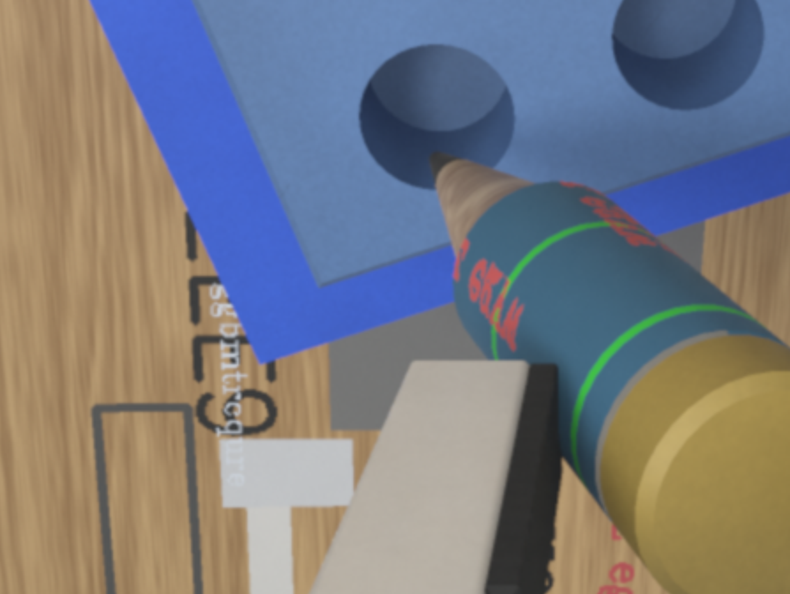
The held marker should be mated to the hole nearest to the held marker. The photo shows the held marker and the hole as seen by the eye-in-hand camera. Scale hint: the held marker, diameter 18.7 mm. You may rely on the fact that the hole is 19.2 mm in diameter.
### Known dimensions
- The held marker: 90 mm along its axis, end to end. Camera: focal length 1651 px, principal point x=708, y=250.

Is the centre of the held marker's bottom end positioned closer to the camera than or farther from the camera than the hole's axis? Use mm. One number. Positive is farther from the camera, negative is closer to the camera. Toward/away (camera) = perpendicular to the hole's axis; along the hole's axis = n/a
0.1
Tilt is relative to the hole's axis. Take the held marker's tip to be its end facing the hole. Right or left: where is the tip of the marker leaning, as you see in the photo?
left
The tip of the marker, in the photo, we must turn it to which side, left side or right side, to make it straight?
right
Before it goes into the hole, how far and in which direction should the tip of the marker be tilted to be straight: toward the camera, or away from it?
5° toward the camera
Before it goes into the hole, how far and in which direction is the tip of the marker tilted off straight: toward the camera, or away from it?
5° away from the camera
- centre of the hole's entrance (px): x=437, y=118
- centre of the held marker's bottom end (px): x=436, y=159
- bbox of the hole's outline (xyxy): [359, 44, 514, 190]
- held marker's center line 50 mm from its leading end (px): x=577, y=305
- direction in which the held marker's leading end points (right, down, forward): [-0.40, -0.31, 0.86]
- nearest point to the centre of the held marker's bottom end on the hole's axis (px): x=436, y=158
